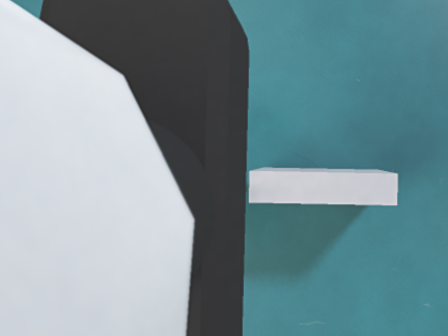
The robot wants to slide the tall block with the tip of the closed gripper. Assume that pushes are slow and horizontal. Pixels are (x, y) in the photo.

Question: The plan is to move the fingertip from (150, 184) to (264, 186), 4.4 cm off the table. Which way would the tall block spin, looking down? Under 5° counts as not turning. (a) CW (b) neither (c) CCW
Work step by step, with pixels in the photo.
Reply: In the photo, it goes mostly right.
The center of mass is at (321, 184).
The push's line passes through the center of mass.
Pushing right, through the center of mass, slides it with almost no turn.
Answer: b
